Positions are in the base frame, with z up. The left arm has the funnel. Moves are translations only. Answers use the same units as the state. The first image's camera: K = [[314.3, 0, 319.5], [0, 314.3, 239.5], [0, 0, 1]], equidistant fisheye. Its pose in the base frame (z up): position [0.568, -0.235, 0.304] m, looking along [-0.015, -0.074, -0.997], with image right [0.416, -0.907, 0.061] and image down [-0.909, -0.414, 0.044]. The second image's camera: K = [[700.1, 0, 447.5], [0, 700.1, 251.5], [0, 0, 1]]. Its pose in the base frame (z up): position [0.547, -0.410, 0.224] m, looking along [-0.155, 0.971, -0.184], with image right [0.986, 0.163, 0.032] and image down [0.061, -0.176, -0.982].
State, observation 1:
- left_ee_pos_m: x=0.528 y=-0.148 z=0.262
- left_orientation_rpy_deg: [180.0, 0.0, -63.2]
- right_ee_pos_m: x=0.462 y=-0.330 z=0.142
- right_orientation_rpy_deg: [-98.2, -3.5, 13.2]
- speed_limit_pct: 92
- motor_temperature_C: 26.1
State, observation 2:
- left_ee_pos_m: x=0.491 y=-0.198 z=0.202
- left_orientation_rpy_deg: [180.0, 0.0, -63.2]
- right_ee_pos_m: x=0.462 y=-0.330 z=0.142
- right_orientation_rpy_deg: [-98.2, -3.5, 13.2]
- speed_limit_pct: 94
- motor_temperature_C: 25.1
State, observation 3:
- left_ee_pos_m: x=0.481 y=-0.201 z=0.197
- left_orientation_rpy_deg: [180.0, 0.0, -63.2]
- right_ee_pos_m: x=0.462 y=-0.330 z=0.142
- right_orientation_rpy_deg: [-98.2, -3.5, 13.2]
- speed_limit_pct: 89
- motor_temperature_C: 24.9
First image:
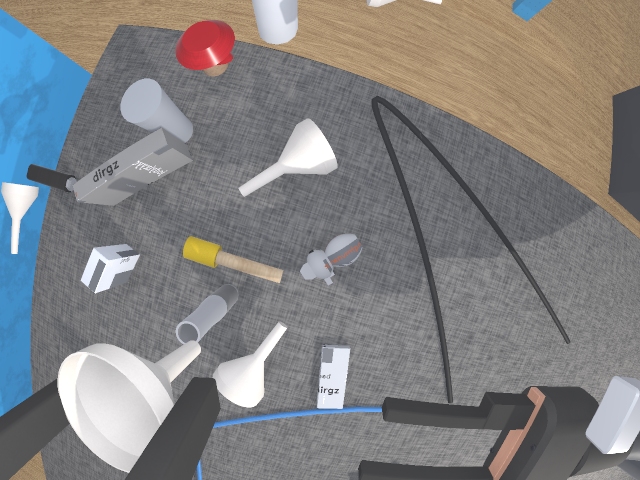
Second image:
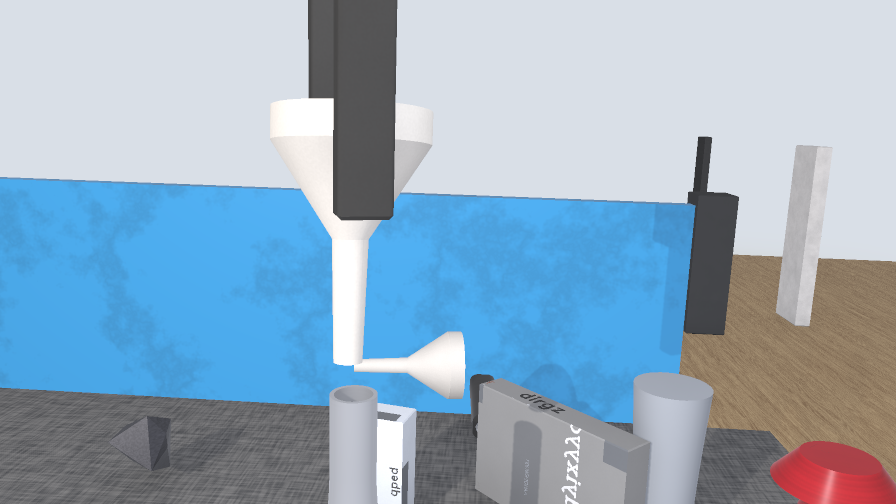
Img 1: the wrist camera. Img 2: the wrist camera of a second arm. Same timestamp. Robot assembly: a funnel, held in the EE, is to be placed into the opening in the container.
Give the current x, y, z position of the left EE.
x=0.481 y=-0.201 z=0.197
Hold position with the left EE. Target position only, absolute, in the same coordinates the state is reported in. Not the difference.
x=0.481 y=-0.201 z=0.197
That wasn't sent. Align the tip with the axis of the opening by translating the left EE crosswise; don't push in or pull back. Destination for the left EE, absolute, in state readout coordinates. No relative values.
x=0.480 y=-0.192 z=0.197
